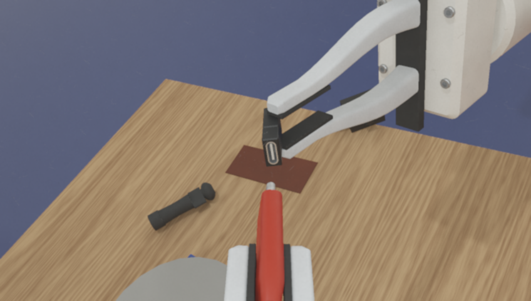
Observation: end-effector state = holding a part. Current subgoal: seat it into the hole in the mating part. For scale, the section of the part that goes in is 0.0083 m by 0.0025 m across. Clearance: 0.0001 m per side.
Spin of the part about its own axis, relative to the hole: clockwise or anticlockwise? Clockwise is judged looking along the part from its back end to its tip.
clockwise
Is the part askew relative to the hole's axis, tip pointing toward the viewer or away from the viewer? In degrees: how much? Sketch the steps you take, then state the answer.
If it were straight, the part would be seen about 38° from end-on
It's seen about 41° from end-on
Its back end leans 41 - 38 = 3° away from the viewer, so its tip points toward the viewer
So: 3° toward
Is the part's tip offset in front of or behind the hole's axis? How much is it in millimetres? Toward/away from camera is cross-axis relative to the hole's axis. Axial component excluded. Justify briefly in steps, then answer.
Tip at (269, 192), hole at (272, 153)
Gap along the axis ≈ 28.1 mm
Pushed straight in, it lands at (271, 142)
Its miss has a component of 11.0 px toward the viewer
Scale that way ≈ 2.43 px/mm
Offset = 11.0 / 2.43 = 4.5 mm
So: 4.5 mm in front
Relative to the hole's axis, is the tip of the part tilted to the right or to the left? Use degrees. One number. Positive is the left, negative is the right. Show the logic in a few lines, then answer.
Tip at (269, 192)
30 mm back along its center line: (269, 271)
If it were straight, that would be at (267, 266)
The difference has a component of 2.0 px to the right
At about 4.01 px/mm, that's 2.0 / 4.01 = 0.5 mm
Its back end leans asin(0.5 / 30) = 1° that way, so its tip points to the left
So: 1
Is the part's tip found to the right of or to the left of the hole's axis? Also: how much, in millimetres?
0.4 mm left
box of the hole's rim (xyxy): [267, 142, 277, 163]
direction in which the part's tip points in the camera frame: [0.01, -0.59, 0.81]
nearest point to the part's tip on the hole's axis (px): (270, 204)
